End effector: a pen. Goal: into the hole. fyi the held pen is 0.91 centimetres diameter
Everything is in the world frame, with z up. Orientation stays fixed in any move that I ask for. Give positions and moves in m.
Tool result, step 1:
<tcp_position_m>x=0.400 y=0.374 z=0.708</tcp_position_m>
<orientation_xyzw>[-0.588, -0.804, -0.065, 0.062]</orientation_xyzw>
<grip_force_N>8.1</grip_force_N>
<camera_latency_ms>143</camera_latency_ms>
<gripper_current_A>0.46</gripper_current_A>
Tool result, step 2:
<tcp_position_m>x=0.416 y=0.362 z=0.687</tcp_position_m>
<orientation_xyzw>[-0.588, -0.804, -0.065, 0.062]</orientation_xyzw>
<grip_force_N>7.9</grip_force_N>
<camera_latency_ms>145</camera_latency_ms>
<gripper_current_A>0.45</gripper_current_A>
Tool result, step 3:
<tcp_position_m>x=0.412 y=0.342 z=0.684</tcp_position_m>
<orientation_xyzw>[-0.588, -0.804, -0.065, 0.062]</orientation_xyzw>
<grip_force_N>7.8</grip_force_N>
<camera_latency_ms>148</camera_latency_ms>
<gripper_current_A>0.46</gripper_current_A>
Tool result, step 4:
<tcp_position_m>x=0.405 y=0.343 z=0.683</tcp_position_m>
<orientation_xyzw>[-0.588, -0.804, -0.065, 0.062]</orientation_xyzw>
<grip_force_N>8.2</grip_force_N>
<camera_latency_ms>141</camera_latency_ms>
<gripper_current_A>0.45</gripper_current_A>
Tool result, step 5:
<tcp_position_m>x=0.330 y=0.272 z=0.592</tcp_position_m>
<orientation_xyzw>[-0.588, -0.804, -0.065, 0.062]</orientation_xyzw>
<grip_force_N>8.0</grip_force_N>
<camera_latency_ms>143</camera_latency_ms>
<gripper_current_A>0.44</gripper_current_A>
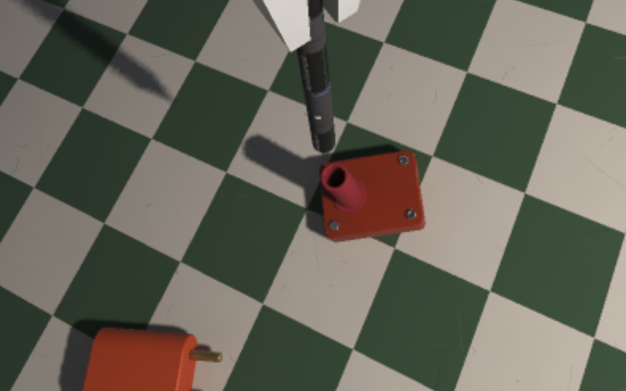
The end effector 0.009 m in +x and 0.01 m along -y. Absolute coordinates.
x=0.339 y=0.262 z=0.592
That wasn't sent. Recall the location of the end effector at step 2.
x=0.416 y=0.362 z=0.687
